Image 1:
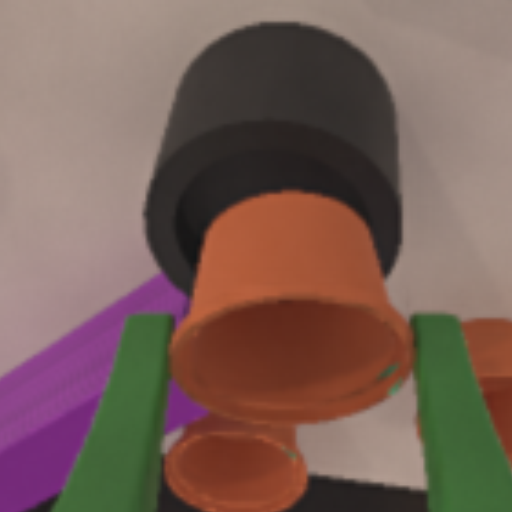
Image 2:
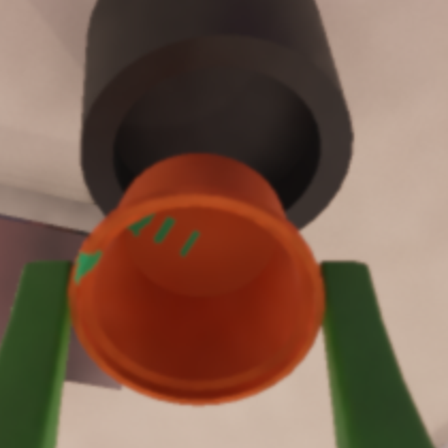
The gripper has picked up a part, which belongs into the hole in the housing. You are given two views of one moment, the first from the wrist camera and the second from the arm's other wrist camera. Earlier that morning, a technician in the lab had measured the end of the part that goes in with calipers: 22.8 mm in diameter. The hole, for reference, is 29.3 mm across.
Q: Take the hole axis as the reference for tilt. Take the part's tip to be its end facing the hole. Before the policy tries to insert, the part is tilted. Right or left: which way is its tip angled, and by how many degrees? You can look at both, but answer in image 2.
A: Right, 4 degrees
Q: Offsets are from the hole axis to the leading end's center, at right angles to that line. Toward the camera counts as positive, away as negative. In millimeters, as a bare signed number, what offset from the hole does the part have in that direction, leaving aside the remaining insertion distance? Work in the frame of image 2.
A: -4.6
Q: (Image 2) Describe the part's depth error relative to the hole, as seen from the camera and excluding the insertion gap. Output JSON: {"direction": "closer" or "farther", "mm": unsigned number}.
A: {"direction": "farther", "mm": 4.6}
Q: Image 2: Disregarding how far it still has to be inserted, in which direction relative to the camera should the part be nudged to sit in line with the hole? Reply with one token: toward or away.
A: toward
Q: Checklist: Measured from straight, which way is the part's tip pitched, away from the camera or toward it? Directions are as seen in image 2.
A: The tip is pitched 12° away from the camera.
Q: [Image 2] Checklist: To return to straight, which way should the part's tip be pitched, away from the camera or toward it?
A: The tip should be pitched 12° toward the camera.
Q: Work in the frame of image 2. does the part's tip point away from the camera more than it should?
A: yes
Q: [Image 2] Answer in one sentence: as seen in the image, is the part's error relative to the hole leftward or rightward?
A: Its error is leftward.
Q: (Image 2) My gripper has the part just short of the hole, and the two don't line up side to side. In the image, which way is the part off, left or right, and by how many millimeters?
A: Left, 3.2 mm
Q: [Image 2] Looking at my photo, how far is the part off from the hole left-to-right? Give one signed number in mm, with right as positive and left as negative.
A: -3.2 mm
